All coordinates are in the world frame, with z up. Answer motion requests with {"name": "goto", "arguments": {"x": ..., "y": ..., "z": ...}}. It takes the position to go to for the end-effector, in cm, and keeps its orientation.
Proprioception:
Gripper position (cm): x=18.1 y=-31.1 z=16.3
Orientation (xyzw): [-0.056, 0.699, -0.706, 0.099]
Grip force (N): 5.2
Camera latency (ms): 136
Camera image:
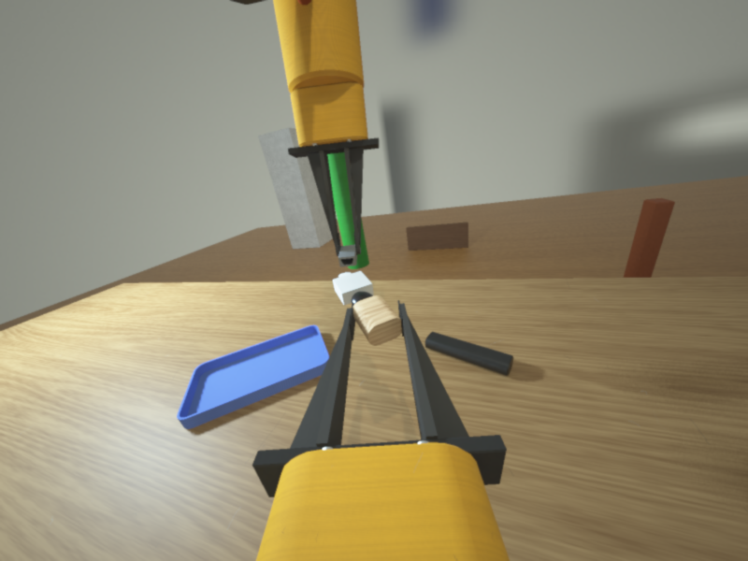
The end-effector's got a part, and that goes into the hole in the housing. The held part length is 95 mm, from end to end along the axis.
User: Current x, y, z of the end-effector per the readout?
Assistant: x=18.1 y=-31.1 z=16.3
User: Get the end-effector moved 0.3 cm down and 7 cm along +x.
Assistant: {"name": "goto", "arguments": {"x": 25.1, "y": -31.1, "z": 16.0}}
